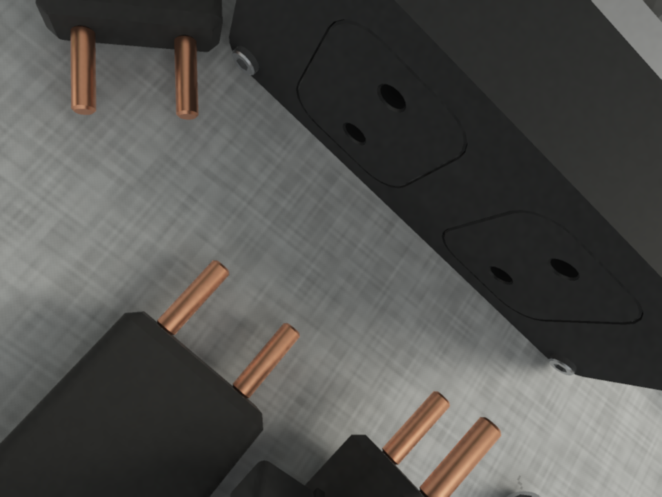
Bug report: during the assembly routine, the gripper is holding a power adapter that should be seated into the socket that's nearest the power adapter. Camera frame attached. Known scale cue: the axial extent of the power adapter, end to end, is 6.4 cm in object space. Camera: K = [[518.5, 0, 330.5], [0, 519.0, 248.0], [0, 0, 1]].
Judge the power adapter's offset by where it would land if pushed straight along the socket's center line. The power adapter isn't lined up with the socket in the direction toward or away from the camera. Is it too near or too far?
Too far
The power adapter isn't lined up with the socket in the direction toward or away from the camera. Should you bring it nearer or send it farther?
Nearer
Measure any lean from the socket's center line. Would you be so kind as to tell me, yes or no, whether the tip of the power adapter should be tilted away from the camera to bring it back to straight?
Yes
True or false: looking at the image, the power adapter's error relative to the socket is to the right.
True
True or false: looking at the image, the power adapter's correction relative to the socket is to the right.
False
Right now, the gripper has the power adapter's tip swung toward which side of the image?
Right
